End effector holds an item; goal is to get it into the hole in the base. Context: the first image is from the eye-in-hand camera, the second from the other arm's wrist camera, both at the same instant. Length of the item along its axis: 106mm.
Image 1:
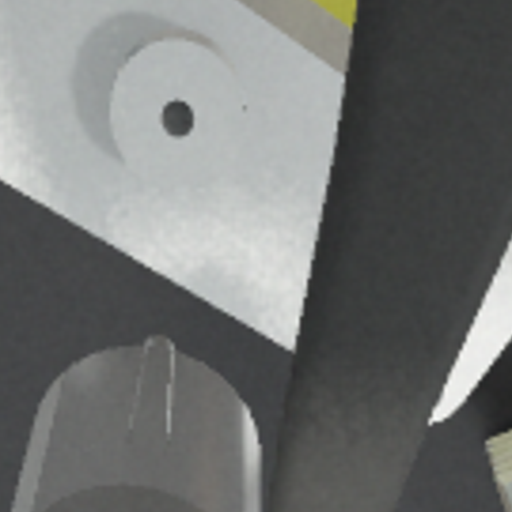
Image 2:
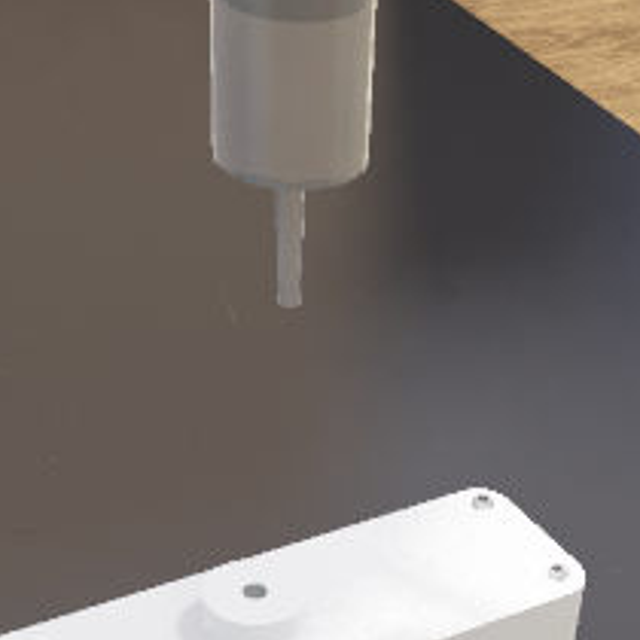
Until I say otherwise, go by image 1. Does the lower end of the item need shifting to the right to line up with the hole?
no
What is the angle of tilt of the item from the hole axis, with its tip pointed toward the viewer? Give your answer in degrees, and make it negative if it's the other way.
0
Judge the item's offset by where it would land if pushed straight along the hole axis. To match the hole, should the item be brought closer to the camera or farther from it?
Closer
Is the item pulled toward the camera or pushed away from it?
pushed
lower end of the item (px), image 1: [159, 350]
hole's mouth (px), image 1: [177, 119]
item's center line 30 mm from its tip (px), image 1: [141, 500]
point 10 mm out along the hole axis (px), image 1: [175, 143]
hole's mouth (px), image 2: [254, 591]
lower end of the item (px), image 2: [288, 302]
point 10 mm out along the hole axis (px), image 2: [254, 544]
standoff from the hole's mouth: 0.0568 m
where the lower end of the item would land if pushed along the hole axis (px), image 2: [283, 602]
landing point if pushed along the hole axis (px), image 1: [179, 165]
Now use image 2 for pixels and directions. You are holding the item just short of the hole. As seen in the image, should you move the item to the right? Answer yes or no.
No
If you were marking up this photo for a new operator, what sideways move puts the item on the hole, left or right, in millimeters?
Left, 4.9 mm
